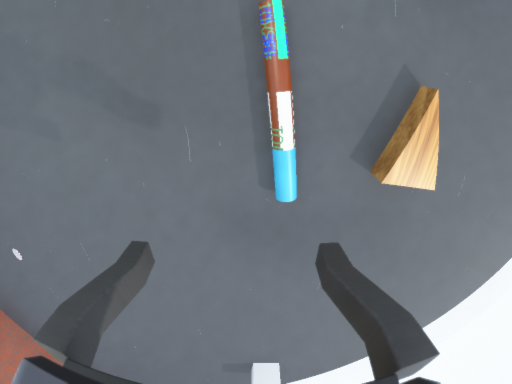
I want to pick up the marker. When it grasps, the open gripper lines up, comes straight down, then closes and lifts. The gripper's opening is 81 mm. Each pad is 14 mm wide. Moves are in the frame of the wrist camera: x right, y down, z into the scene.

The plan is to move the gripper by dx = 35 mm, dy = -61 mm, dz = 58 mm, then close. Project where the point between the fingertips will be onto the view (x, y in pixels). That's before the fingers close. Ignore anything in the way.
(289, 148)

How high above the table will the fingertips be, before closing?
5 mm

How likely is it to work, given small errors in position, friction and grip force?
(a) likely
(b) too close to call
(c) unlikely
a

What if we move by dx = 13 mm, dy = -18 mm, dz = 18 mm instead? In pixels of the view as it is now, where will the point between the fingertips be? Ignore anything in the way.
(258, 214)

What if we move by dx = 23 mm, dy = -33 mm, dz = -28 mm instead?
(290, 183)

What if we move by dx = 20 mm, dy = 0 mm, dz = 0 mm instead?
(274, 256)
